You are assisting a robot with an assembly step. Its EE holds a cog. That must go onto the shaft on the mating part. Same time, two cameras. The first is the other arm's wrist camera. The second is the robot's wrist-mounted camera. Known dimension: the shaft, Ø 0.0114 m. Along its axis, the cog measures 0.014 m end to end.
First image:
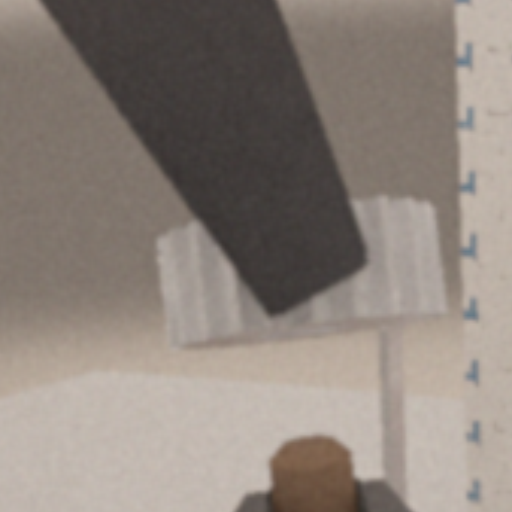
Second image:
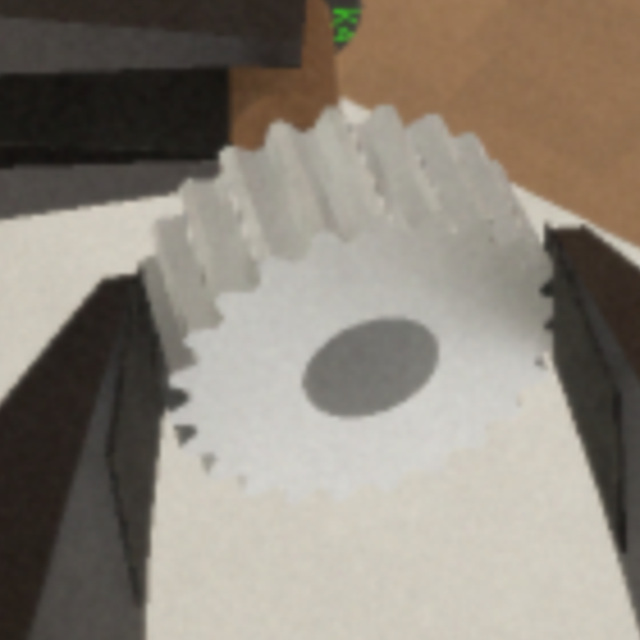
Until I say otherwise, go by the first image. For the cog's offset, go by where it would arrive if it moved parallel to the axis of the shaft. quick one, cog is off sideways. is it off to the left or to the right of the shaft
to the right
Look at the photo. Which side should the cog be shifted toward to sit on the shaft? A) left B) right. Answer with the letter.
A
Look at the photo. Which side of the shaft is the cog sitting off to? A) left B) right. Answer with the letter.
B
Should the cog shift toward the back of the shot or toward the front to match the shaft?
Toward the front
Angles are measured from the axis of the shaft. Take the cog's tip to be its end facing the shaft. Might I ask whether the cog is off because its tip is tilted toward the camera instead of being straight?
Yes
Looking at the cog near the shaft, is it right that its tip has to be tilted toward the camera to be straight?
No
